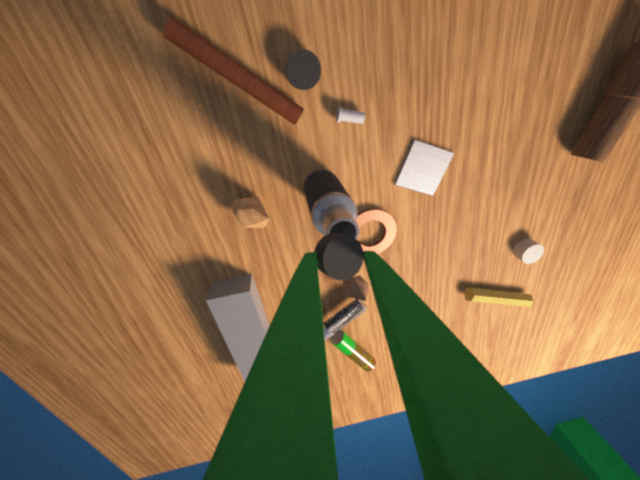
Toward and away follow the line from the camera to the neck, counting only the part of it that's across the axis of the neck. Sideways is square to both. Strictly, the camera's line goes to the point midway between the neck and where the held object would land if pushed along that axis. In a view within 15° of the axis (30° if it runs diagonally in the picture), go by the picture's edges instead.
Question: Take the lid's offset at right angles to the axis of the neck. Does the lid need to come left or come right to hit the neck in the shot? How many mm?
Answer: Right, 9 mm
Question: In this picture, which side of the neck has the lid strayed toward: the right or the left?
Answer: It has strayed toward the left.
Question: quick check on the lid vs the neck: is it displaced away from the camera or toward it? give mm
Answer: away from the camera, 1 mm
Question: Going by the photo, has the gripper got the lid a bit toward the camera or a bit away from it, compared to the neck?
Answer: A bit away from the camera, 1 mm.
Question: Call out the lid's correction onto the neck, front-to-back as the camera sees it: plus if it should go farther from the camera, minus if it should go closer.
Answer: -1 mm
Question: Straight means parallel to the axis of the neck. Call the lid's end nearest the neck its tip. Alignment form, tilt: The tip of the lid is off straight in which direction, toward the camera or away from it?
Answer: The tip is off straight by 13° away from the camera.
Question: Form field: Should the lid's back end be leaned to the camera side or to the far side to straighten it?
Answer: The back end should be leaned 13° to the far side.
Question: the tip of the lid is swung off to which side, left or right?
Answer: left
